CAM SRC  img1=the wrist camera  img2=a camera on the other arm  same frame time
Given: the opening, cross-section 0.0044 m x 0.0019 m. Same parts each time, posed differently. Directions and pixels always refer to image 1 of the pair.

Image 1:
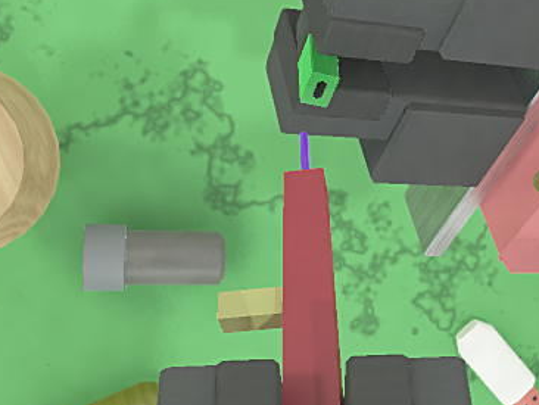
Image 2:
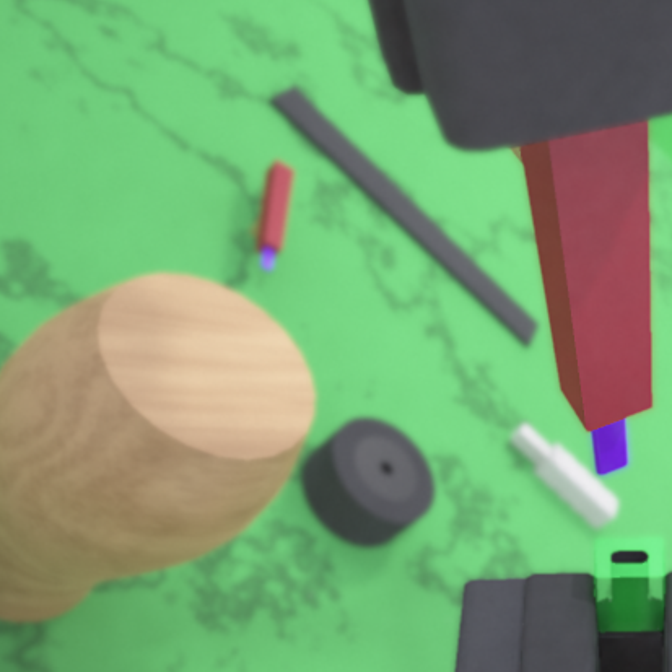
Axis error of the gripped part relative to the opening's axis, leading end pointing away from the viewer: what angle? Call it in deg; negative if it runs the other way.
-2
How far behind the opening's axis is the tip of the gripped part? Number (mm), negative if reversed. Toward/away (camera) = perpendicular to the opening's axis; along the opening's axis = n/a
0.6
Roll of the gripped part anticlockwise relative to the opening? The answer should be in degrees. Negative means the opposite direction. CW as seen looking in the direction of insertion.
25
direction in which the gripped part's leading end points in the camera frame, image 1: [-0.03, -0.79, 0.61]

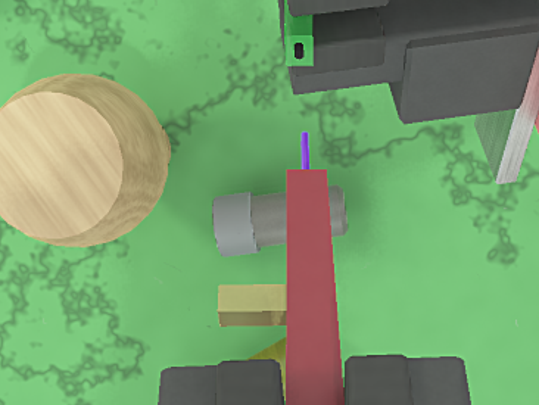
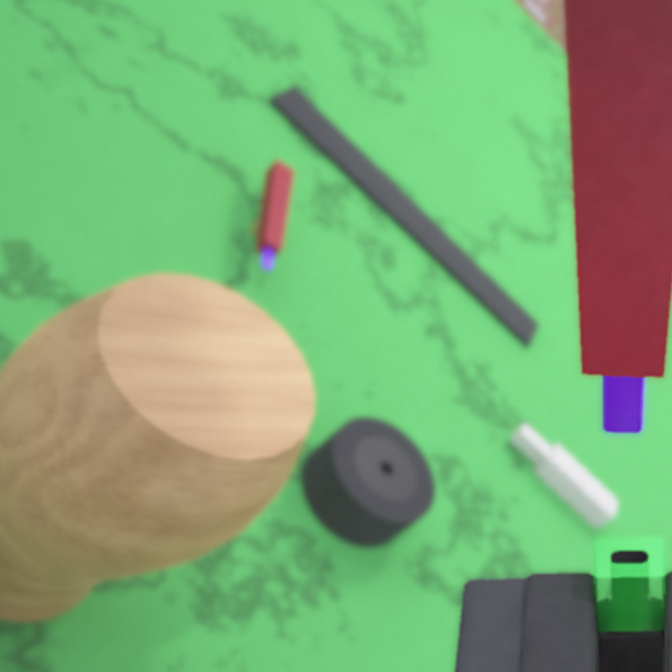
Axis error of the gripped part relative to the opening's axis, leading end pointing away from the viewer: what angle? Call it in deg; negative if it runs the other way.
2
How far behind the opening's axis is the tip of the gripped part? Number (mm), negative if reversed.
0.4
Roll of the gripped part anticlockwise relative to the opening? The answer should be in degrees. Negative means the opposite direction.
-3
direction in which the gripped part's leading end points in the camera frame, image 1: [-0.03, -0.79, 0.61]

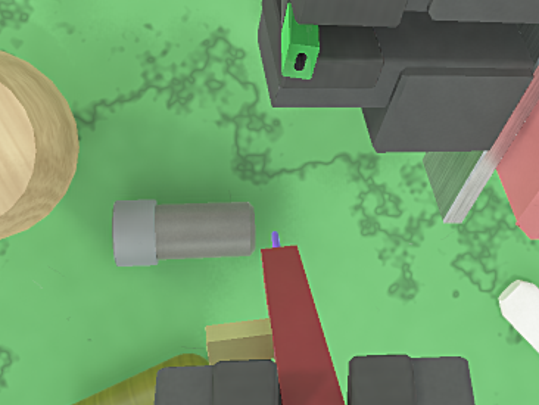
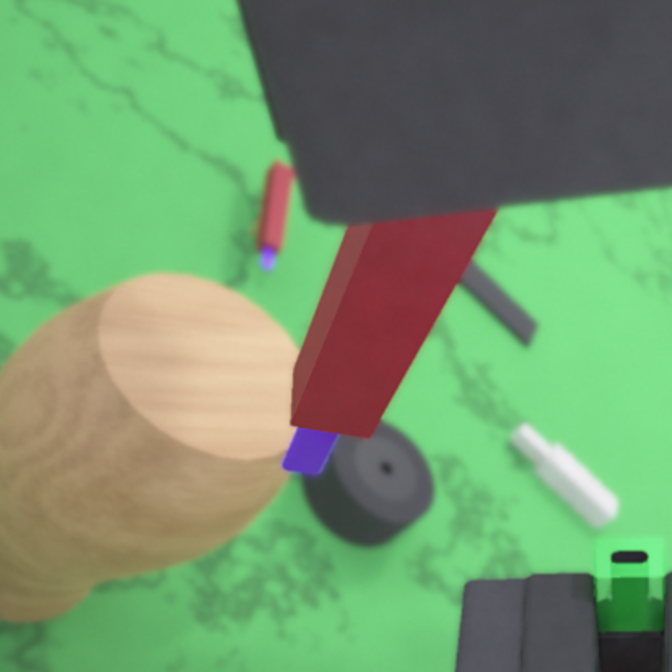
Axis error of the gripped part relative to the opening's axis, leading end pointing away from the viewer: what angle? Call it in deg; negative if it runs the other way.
30
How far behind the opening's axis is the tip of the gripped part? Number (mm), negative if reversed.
31.3
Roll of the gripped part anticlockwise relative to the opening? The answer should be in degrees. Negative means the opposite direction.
13
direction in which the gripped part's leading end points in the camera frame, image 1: [-0.14, -0.40, 0.91]

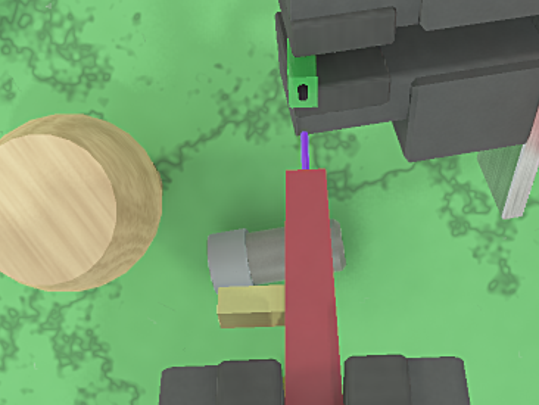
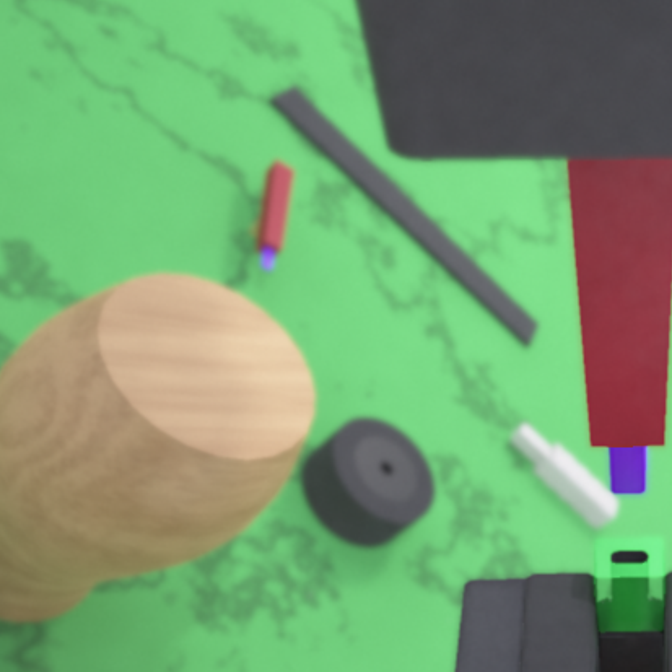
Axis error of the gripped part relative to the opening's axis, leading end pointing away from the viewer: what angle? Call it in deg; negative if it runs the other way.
0
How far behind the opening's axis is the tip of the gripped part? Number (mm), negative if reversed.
0.0
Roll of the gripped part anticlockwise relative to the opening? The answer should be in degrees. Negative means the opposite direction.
0
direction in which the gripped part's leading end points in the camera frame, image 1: [-0.03, -0.79, 0.61]

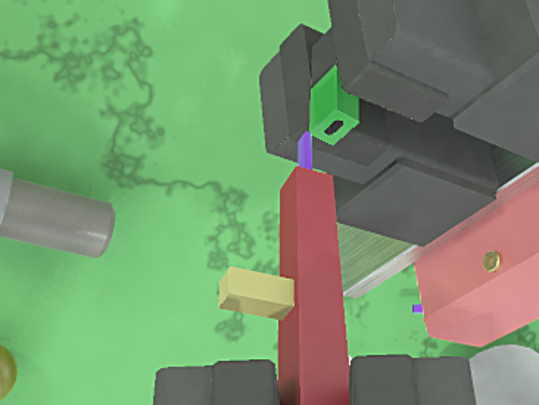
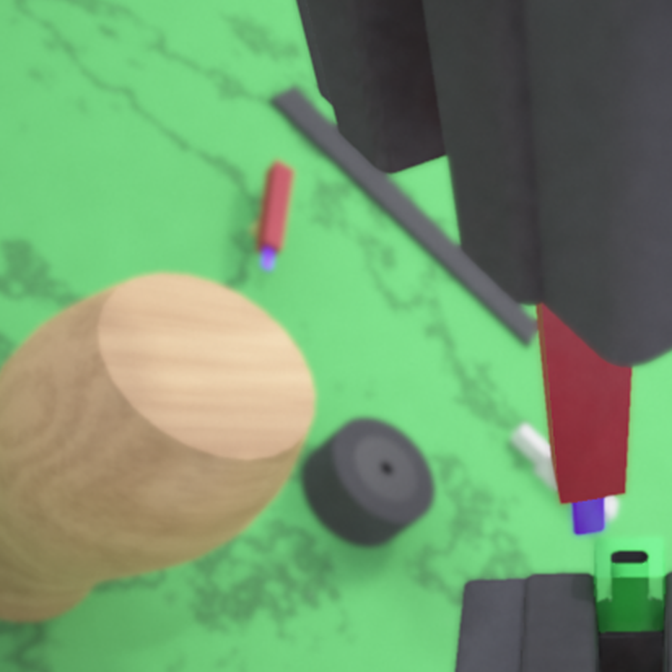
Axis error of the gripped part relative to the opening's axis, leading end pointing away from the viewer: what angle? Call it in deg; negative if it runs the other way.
0
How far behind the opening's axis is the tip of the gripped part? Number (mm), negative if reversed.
1.9
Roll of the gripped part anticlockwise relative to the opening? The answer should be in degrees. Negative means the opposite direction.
11
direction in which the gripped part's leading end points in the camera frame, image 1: [-0.03, -0.79, 0.61]
